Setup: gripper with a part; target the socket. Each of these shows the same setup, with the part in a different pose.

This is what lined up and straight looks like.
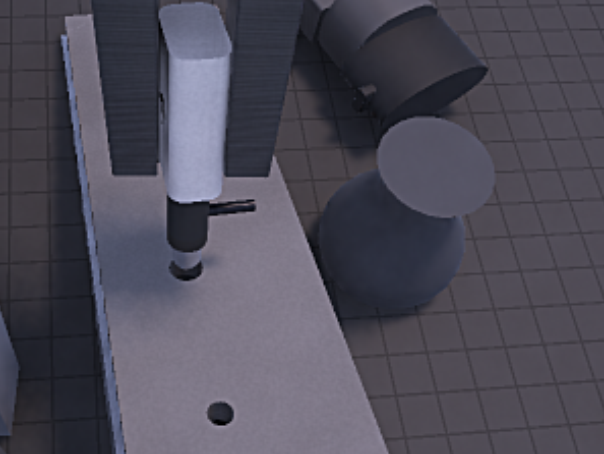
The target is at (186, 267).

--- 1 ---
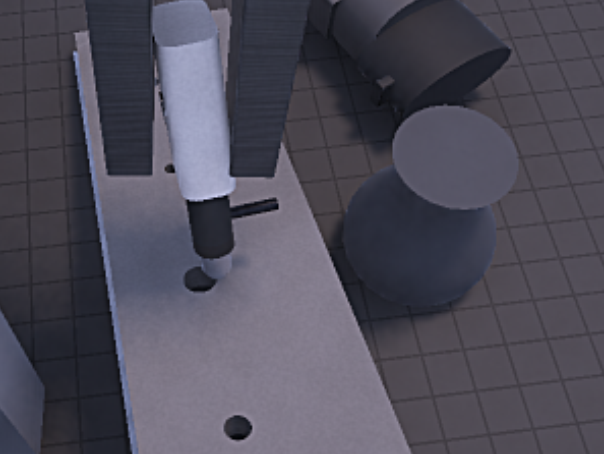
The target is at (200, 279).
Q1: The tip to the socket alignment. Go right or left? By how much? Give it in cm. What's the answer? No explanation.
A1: 0.38 cm left
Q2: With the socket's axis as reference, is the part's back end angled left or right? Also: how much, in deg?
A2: 3.0° left
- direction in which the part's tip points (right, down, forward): [0.13, 0.76, 0.64]

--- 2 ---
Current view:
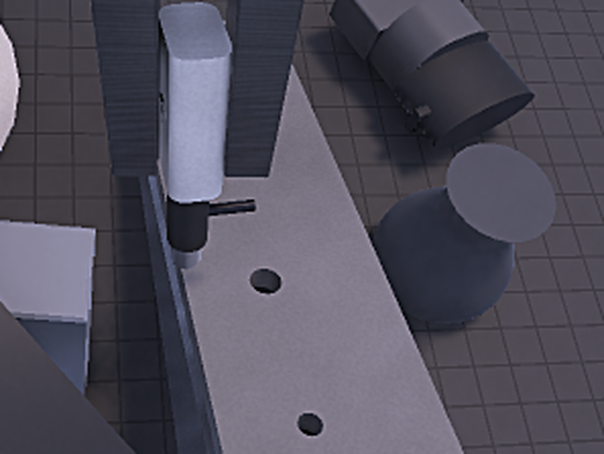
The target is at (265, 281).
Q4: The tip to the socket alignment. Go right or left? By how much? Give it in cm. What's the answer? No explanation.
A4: 1.75 cm right
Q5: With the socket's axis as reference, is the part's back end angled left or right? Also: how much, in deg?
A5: 3.3° left
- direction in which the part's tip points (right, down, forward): [-0.03, 0.69, 0.72]
